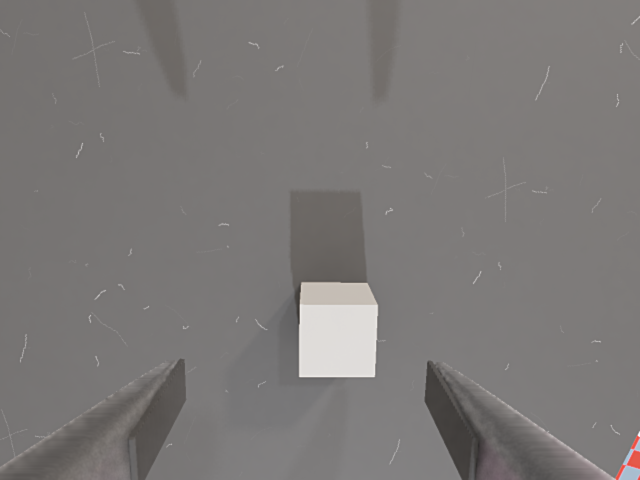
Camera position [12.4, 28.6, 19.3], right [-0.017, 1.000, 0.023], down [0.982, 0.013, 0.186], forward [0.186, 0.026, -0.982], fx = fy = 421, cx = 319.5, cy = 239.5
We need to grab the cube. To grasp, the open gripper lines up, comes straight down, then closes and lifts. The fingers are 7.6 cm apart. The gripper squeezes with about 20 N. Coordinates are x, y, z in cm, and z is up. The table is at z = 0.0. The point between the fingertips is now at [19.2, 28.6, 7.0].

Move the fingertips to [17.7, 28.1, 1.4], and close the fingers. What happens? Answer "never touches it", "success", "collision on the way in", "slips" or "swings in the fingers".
slips

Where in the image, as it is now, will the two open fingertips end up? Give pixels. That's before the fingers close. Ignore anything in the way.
[211, 282] and [383, 284]

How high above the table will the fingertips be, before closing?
1.4 cm
